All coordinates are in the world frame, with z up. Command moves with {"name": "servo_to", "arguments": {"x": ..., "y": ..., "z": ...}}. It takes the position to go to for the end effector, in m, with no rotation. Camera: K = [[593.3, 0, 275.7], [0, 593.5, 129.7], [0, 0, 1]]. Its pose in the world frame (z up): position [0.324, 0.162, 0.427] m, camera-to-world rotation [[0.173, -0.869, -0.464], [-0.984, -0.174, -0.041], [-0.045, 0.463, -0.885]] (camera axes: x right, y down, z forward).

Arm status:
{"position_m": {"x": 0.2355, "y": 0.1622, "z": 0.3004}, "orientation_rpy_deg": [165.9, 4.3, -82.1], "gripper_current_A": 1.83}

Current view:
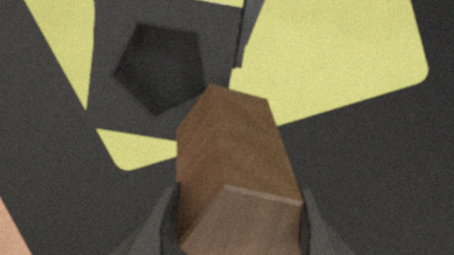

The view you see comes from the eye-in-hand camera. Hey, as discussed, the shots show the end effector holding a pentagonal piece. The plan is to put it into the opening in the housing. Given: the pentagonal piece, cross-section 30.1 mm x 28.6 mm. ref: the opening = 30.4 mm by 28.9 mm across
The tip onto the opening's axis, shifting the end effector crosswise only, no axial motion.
{"name": "servo_to", "arguments": {"x": 0.2489, "y": 0.1856, "z": 0.2979}}
